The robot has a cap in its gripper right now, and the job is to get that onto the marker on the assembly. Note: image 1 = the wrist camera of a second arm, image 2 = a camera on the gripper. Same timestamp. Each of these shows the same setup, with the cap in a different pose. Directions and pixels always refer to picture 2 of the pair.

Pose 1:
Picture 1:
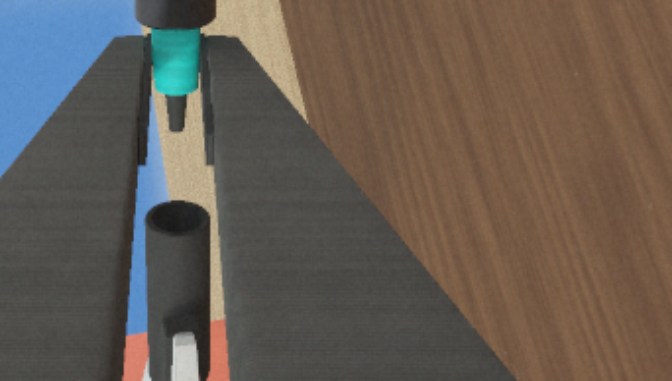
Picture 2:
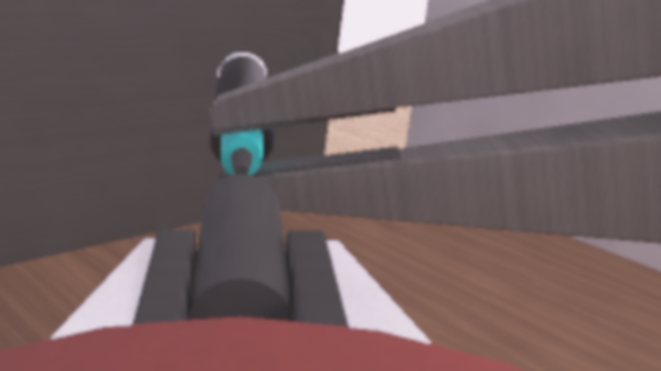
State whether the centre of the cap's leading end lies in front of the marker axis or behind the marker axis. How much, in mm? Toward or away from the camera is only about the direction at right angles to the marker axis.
0.0 mm
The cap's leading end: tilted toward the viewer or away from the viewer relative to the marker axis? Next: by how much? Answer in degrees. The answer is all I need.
0.0 deg
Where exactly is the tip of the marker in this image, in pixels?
(241, 172)
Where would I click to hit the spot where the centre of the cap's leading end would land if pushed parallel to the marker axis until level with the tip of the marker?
(241, 172)

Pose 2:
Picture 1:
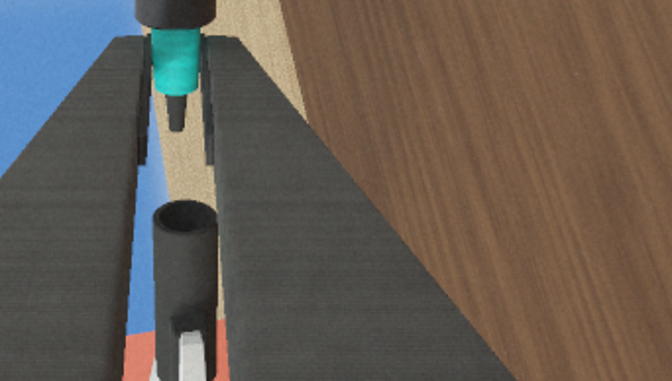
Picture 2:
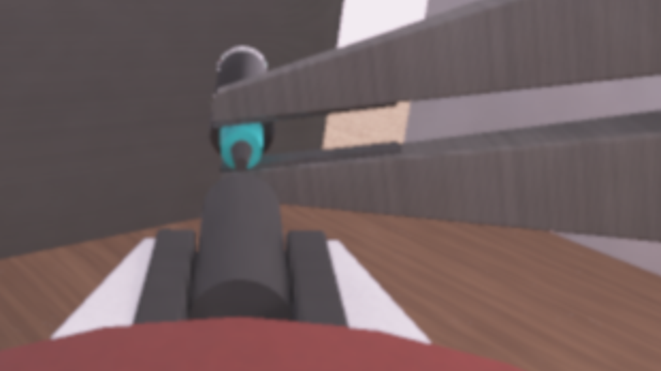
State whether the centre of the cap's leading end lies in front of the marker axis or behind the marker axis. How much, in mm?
behind, 1.6 mm
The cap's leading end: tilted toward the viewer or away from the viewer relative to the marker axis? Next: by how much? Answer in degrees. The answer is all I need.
toward, 0.2 deg
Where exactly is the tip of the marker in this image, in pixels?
(241, 164)
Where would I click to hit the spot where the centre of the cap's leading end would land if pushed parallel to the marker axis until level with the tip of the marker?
(241, 171)
